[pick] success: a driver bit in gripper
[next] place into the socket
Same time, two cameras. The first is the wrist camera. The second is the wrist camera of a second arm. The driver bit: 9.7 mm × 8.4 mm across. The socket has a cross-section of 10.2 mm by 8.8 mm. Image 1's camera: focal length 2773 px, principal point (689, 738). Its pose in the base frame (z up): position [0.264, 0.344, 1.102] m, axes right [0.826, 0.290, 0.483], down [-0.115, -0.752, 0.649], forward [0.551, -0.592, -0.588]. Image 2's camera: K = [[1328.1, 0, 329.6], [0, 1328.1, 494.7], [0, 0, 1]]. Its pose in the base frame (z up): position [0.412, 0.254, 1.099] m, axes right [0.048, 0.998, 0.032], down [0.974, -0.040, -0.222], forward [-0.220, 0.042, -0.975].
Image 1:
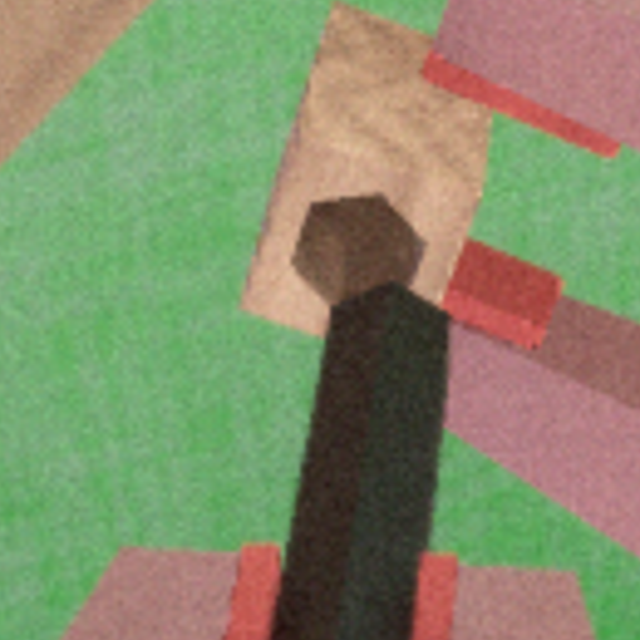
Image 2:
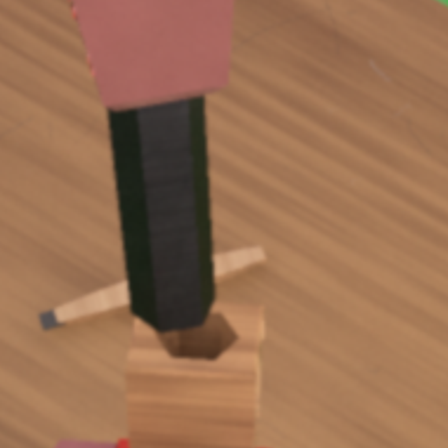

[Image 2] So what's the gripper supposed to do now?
Swing the driver bit's back end 3° right, pivoting on its tip. Roll it 18° clockwise, as seen from its back end. Move the driver bit 0.3 cm right and 0.3 cm farther from the camera. Then slide it straight in.
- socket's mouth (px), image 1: (358, 254)
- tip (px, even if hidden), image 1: (391, 336)
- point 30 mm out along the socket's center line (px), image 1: (317, 454)
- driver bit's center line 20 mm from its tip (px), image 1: (369, 487)
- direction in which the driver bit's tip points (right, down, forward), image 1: [-0.01, -0.61, 0.79]
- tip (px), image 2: (173, 310)
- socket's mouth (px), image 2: (196, 334)
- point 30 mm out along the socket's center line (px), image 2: (195, 105)
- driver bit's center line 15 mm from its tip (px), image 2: (164, 197)
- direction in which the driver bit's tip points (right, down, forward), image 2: [-0.02, 0.68, 0.73]
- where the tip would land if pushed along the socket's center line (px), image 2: (174, 354)
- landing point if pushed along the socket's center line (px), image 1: (398, 297)
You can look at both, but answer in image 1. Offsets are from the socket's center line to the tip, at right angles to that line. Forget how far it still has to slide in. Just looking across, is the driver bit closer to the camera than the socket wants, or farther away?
farther away
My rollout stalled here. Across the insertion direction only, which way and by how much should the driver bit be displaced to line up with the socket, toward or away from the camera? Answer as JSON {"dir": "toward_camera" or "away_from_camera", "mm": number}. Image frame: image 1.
{"dir": "toward_camera", "mm": 3}
